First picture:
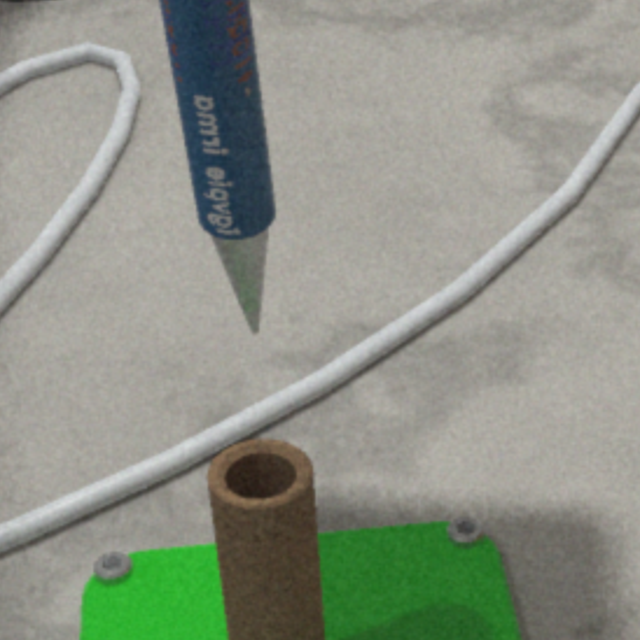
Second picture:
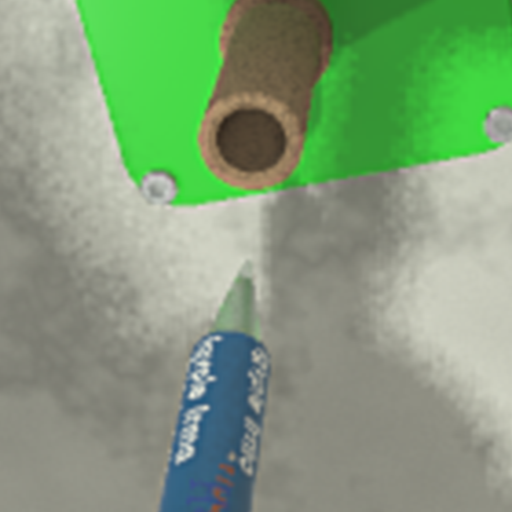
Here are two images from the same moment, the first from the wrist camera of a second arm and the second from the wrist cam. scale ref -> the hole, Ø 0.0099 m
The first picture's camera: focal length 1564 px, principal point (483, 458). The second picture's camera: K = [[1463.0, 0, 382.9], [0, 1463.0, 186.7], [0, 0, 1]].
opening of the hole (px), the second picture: (250, 142)
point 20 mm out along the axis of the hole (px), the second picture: (235, 202)
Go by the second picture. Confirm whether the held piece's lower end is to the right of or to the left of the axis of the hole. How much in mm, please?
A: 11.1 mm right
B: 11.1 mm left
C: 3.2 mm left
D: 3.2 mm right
D
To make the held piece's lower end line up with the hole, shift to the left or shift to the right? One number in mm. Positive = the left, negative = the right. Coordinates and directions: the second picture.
3.2
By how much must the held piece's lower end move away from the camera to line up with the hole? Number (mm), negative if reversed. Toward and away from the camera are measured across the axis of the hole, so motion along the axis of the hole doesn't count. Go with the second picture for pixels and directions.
-4.0
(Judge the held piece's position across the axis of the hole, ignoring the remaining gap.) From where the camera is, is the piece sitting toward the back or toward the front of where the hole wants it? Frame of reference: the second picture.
back
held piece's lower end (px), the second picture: (247, 262)
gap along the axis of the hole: 27.3 mm
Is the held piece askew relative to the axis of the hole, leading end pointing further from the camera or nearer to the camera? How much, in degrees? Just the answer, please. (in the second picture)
nearer, 9°
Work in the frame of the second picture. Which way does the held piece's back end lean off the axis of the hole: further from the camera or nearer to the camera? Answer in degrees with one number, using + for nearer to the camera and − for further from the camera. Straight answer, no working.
-9
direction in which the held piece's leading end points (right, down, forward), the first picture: [0.00, 0.65, 0.76]
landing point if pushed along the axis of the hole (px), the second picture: (267, 174)
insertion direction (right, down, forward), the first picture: [-0.02, 0.76, 0.66]
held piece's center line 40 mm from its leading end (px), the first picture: (213, 62)
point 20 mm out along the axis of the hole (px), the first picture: (248, 355)
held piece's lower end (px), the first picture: (255, 331)
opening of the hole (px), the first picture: (260, 470)
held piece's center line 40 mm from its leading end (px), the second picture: (207, 496)
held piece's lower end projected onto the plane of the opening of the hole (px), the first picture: (270, 494)
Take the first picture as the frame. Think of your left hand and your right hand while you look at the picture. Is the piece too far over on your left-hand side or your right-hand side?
It's too far over on the right-hand side.
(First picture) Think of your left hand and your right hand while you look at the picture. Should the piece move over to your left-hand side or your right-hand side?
It should move over to the left-hand side.
